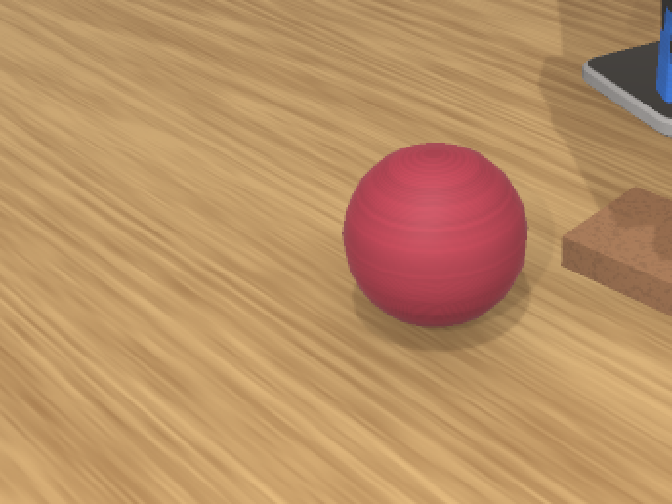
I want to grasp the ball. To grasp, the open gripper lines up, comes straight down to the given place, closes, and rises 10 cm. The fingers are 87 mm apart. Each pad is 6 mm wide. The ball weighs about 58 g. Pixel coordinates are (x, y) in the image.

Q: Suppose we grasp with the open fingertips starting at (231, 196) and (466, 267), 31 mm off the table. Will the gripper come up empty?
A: Yes
